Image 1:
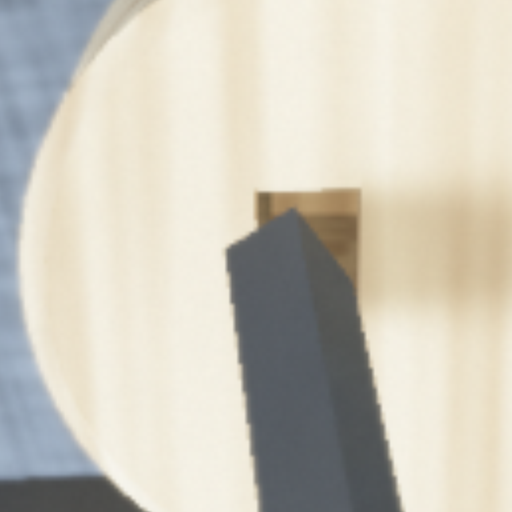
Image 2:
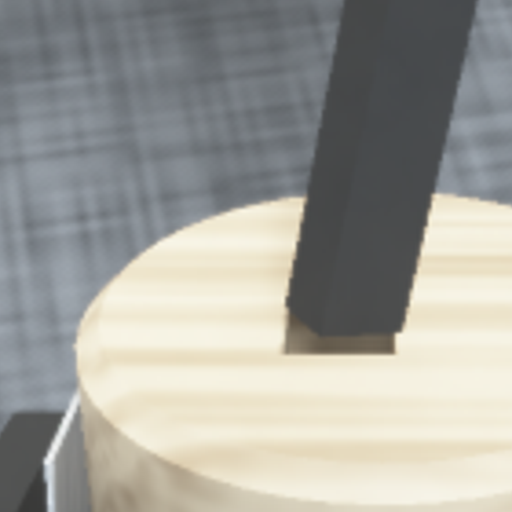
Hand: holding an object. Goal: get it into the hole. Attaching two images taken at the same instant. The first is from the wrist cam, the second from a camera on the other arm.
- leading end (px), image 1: (289, 265)
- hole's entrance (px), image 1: (308, 251)
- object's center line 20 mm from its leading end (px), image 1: (321, 447)
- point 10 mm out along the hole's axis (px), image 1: (304, 309)
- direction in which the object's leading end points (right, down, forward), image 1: [-0.10, -0.60, 0.79]
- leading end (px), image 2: (343, 320)
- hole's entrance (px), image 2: (339, 331)
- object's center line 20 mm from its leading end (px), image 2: (394, 78)
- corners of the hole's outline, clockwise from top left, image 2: (287, 310), (394, 311), (394, 353), (282, 352)
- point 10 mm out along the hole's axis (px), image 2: (338, 219)
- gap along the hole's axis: 2 mm
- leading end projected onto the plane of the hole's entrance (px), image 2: (343, 339)
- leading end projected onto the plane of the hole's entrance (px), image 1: (290, 256)
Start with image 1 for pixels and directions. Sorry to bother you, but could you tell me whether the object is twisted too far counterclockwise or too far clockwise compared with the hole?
Counterclockwise
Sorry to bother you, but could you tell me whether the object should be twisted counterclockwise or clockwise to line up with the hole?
Clockwise
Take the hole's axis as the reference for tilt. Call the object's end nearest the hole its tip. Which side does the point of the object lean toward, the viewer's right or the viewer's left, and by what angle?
The viewer's left, 8°
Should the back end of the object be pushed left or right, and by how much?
Left, 8°
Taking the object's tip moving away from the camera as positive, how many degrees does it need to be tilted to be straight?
11°
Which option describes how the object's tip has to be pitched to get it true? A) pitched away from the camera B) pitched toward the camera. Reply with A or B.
A
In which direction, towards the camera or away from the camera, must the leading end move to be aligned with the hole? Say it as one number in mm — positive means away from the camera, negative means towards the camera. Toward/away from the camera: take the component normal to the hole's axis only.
0
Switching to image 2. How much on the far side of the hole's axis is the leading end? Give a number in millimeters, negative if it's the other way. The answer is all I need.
-1
